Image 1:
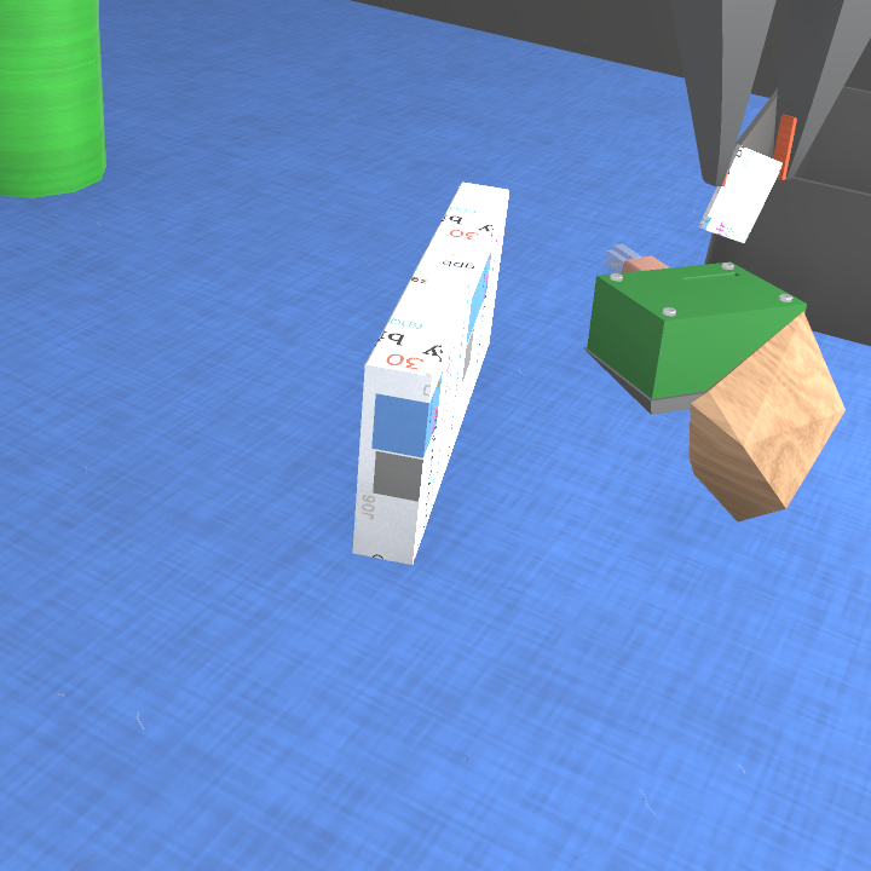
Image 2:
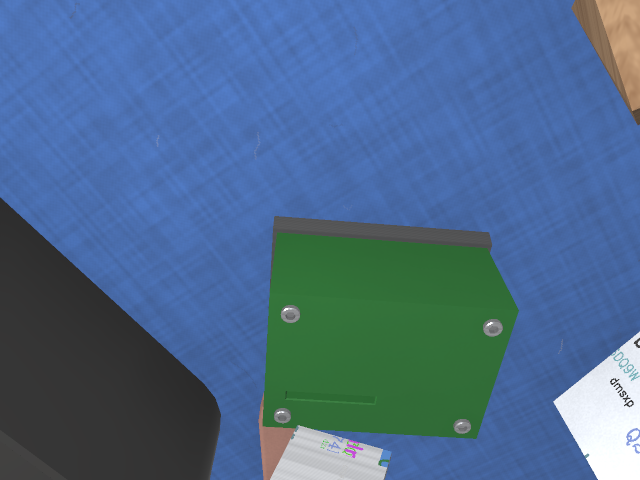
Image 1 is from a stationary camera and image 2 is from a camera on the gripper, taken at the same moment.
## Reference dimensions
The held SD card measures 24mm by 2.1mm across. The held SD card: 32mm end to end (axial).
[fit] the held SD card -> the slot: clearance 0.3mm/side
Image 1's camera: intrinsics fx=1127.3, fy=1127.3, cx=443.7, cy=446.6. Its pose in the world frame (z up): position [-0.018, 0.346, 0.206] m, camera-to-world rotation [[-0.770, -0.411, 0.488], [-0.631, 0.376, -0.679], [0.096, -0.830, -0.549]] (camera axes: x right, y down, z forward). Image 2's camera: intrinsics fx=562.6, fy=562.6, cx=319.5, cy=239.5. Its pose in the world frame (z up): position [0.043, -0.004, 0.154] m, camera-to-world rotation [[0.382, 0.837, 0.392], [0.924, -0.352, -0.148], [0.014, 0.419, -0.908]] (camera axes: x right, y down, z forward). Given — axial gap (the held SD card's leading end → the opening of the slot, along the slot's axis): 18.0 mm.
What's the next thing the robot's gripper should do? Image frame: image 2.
Tilt the held SD card's tail end 19.3° to the right and 3.3° further from the camera, pivoting on its leading end. Turn it 4.2° clockwise, as seen from its tail end. Move the held SD card 2.8 mm to the left and 4.1 mm further from the camera. Then slide it straight in.

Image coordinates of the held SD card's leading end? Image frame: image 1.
[721, 235]

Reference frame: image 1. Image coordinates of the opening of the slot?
[711, 276]

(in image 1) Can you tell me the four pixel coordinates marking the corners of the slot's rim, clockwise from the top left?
[682, 278], [735, 272], [739, 275], [686, 280]

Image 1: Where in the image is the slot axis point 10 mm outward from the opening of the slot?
[715, 251]

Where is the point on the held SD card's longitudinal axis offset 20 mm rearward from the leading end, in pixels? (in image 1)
[745, 185]

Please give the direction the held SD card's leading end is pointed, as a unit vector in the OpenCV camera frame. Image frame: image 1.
[-0.37, 0.87, 0.33]

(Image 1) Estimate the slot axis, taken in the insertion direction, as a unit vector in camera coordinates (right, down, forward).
[-0.06, 0.88, 0.48]

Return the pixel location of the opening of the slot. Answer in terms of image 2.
[331, 398]

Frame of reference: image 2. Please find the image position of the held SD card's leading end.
[343, 440]

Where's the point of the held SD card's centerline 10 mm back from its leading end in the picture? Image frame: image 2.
[330, 472]

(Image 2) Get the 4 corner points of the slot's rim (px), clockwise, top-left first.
[286, 392], [375, 397], [374, 404], [286, 398]

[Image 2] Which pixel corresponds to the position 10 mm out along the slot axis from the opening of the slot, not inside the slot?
[331, 426]

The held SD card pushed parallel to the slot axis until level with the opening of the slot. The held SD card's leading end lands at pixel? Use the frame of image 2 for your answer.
[340, 387]

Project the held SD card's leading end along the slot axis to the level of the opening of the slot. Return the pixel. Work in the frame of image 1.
[713, 281]

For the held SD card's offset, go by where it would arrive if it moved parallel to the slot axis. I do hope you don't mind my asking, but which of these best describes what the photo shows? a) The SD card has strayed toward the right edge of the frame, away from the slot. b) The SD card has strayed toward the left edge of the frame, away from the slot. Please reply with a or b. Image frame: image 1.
a

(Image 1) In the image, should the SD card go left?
Yes
